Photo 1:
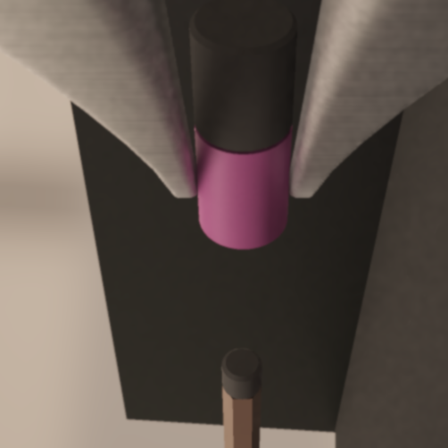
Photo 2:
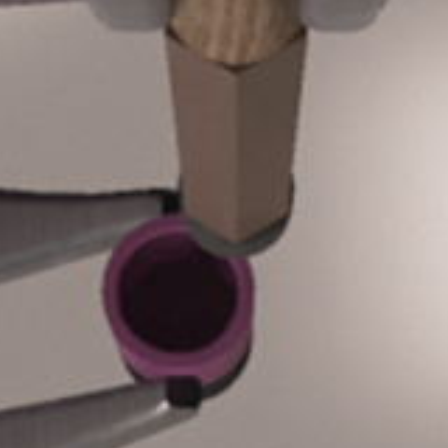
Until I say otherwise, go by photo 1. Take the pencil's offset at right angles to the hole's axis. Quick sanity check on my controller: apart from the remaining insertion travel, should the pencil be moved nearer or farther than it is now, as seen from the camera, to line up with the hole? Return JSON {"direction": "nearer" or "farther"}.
{"direction": "nearer"}
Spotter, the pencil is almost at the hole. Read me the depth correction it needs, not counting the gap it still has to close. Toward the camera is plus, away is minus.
+6.7 mm
